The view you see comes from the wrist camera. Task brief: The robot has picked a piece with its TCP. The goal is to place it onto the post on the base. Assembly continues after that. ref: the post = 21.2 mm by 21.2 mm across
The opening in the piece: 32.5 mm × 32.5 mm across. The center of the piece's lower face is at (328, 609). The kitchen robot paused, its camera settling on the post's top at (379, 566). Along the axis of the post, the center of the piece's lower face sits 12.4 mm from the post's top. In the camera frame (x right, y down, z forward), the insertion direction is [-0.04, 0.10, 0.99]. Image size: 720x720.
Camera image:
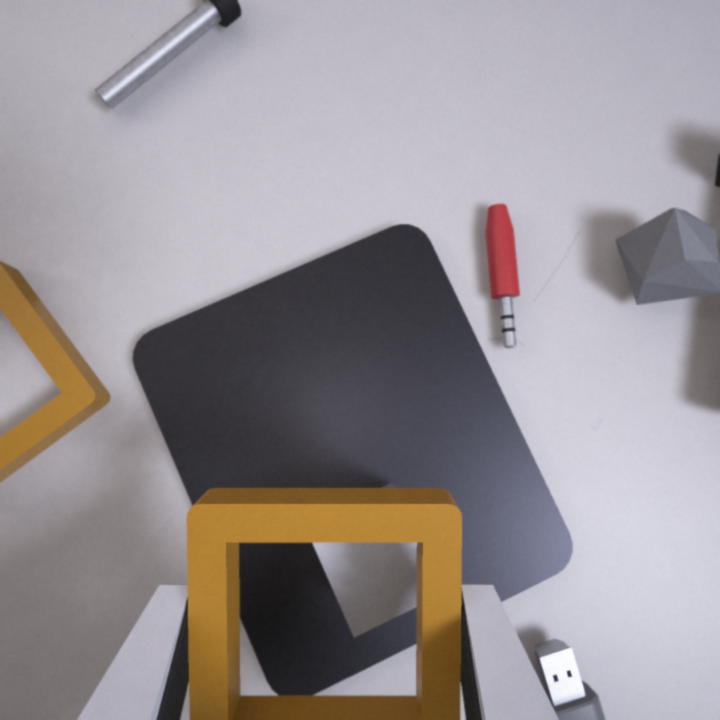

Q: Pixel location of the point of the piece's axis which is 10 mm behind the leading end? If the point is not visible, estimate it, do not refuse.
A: (324, 637)
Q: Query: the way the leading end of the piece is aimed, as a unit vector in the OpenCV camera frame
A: [0.00, -0.05, 1.00]
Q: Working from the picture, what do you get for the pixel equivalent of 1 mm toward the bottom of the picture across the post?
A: 5.0
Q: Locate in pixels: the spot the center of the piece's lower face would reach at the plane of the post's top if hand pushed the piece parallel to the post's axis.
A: (328, 590)
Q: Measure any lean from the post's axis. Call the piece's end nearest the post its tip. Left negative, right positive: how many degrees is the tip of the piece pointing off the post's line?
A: 2°
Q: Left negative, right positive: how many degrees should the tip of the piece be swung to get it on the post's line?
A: -2°
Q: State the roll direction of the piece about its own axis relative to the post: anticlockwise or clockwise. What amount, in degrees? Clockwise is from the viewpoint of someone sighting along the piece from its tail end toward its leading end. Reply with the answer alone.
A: 24° clockwise
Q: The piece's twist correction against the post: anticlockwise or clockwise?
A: The twist correction is anticlockwise.
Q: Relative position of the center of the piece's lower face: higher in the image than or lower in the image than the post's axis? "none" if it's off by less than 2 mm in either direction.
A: lower
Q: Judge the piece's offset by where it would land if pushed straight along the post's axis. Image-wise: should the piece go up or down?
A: Up
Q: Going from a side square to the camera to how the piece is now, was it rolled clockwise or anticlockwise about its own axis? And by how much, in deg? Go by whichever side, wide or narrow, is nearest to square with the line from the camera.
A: 7° anticlockwise
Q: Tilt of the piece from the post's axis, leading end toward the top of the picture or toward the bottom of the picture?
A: up
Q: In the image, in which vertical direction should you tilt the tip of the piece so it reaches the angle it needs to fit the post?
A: Down
